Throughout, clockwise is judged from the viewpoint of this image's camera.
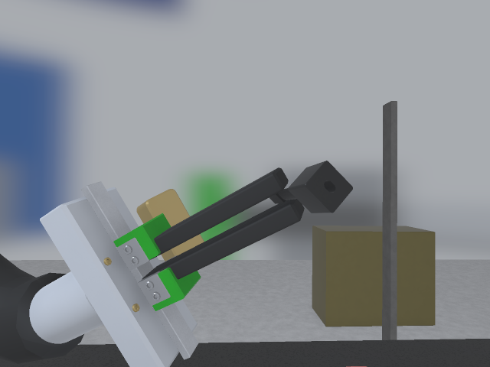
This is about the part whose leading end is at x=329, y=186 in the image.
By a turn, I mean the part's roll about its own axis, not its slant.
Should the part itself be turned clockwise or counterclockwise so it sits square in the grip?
clockwise

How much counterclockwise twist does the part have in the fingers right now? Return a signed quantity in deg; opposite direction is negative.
15.5
